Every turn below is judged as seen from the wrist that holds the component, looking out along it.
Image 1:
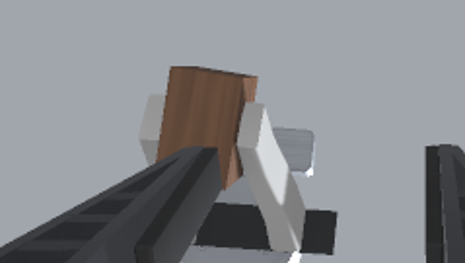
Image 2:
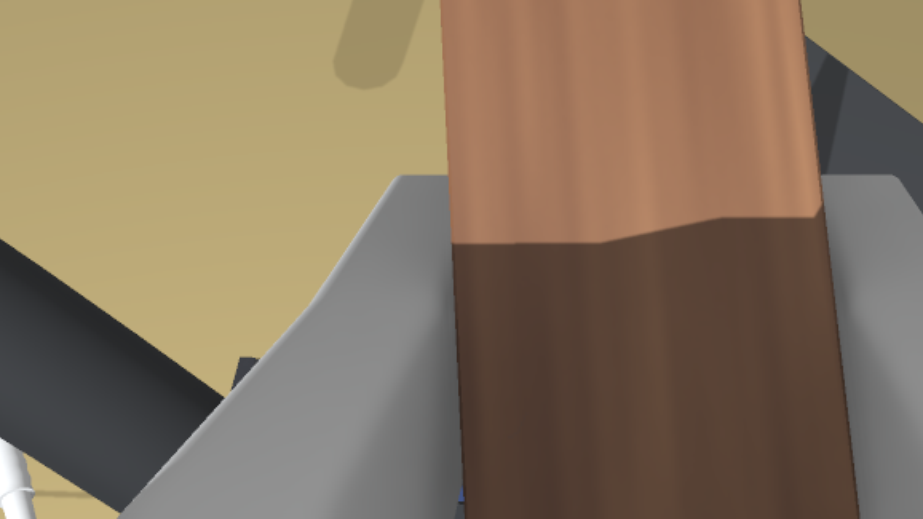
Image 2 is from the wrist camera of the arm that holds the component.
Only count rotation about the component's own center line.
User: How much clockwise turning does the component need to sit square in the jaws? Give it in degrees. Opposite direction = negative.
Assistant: 5
